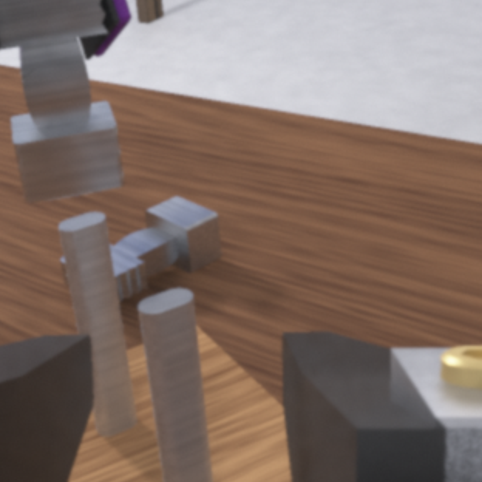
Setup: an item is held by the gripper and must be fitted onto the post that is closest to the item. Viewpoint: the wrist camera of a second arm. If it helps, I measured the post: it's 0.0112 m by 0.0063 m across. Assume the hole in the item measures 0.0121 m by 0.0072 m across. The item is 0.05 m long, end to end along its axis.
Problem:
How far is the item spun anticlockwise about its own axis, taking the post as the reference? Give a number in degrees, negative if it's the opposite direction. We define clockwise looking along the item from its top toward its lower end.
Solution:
-17
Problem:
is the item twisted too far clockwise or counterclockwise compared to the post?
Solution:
clockwise
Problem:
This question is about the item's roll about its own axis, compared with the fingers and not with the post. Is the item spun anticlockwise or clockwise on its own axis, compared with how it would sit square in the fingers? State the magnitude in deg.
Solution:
17° clockwise
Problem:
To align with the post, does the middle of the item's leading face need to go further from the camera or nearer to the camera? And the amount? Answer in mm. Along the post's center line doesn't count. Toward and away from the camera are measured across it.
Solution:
2.2 mm nearer
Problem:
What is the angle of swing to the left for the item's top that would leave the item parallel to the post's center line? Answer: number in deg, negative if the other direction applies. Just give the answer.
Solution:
0
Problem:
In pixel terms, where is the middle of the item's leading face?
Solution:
(72, 180)
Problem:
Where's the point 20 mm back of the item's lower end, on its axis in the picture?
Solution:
(57, 95)
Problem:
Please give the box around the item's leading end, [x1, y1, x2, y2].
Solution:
[22, 157, 125, 204]
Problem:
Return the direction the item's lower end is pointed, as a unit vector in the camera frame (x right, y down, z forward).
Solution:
[0.12, 0.84, 0.53]
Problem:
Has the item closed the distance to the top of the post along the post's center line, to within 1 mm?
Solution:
No
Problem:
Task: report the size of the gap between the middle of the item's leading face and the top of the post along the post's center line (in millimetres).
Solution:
9.4
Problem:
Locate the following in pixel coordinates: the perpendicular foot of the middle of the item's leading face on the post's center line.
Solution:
(75, 184)
